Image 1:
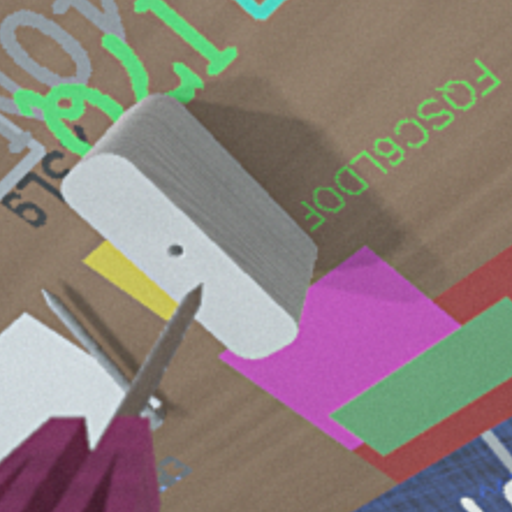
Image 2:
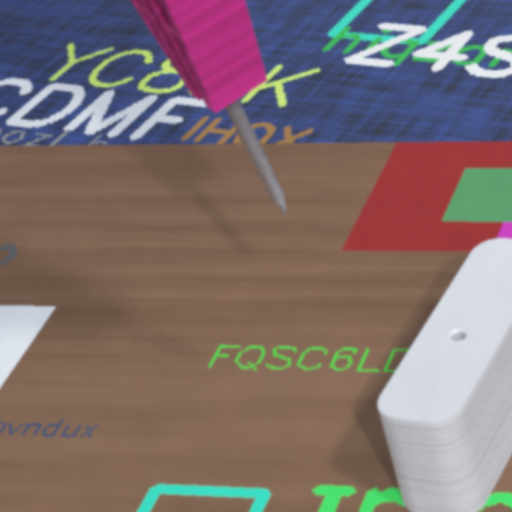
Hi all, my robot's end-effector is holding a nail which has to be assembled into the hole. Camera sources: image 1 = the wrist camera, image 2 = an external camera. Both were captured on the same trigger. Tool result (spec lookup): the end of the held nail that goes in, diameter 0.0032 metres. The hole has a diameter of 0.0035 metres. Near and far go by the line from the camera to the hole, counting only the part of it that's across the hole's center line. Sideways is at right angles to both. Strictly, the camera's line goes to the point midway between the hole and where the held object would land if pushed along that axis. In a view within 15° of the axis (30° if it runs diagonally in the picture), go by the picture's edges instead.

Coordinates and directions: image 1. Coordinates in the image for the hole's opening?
(176, 251)
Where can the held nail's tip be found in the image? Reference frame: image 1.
(201, 283)
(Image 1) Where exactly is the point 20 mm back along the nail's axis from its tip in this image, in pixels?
(151, 373)
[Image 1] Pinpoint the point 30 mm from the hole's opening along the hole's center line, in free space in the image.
(116, 362)
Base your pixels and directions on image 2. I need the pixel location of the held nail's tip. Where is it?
(285, 213)
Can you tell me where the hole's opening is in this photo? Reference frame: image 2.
(458, 334)
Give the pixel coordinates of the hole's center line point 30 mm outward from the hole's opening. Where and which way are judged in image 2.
(432, 222)
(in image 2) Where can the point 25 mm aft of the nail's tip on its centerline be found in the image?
(239, 119)
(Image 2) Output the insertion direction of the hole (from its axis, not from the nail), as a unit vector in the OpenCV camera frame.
[0.14, 0.78, 0.61]
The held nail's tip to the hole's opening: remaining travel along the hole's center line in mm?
34 mm
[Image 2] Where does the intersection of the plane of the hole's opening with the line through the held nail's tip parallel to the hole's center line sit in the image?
(321, 341)
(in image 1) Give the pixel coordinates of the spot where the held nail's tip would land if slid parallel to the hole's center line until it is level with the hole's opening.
(255, 166)
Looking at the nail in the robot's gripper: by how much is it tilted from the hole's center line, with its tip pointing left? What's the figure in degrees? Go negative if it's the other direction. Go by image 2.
-8
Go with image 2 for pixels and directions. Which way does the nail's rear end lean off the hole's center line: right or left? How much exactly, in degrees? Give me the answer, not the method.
Left, 8°
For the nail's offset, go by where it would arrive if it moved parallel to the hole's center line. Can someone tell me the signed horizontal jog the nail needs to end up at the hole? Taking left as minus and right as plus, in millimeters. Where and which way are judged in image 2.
+29 mm
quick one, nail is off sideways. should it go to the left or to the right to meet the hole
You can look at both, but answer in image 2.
to the right
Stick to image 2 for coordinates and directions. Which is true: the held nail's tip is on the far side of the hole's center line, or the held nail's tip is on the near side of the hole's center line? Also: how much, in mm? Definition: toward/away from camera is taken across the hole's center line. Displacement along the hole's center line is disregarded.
Far side, 10 mm
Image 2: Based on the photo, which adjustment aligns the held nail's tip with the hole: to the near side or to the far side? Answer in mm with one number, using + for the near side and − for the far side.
10
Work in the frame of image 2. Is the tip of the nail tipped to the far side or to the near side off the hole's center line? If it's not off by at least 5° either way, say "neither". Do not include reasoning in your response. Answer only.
neither
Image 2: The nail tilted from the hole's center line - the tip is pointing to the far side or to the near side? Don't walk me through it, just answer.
Far side
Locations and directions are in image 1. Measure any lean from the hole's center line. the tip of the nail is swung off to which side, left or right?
right
